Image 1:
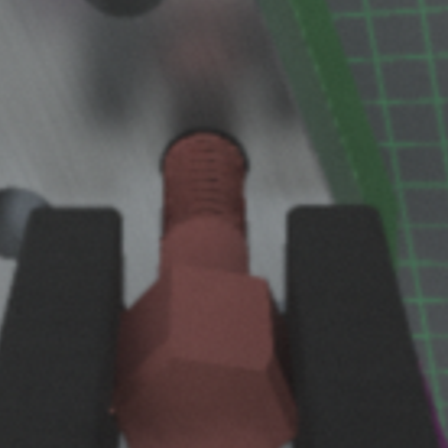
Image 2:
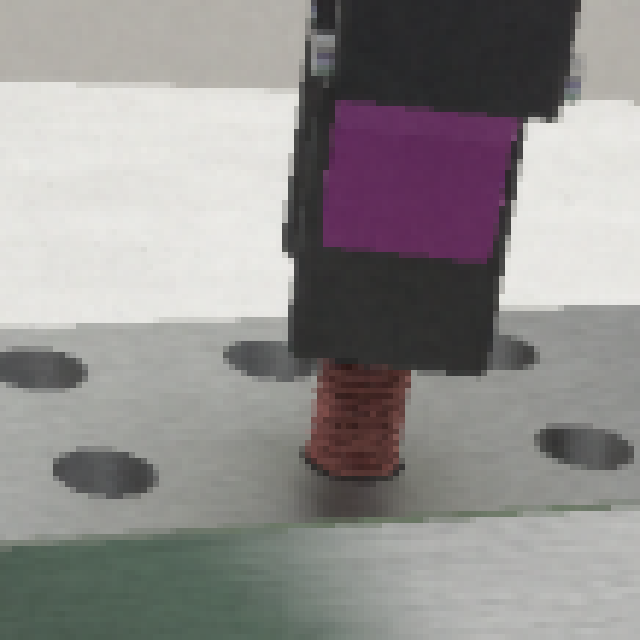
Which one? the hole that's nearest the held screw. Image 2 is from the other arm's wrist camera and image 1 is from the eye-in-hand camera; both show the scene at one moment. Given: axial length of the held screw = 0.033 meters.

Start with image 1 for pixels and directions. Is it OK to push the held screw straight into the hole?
Yes. It's lined up and straight, so slide it straight in.

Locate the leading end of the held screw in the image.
[203, 167]

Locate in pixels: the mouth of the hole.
[204, 166]

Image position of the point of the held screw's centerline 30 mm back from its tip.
[204, 396]

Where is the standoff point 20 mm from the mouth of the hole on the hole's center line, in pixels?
[206, 302]

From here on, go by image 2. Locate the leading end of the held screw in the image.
[352, 457]

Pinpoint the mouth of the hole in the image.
[352, 459]

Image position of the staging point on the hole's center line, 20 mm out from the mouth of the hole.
[376, 285]

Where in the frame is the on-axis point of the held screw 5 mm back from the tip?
[358, 414]

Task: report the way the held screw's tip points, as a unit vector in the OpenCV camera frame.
[-0.11, 0.94, 0.33]

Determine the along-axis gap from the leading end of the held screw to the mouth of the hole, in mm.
0.2 mm

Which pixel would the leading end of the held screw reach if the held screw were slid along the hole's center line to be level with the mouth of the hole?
[352, 459]

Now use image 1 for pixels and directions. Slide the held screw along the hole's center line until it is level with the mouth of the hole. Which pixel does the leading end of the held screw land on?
[203, 166]
